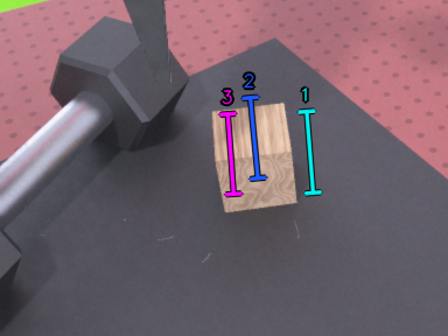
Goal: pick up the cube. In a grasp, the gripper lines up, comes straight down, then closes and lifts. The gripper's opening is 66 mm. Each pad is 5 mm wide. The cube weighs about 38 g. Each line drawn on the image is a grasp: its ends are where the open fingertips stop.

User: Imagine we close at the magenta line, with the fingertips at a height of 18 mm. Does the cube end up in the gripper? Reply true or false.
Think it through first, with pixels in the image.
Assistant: Open fingertips: (227, 114) and (233, 194)
Way in: clear.
The fingers overlap it by 22 mm from their tips.
Width at the pads: 40 mm
Once gripped, the pads press on it about 5° from head-on.
Weight: about 38 g
Center of mass: (254, 157), 13 mm horizontally from the middle of where it's gripped
The pads can hold that.
Answer: true
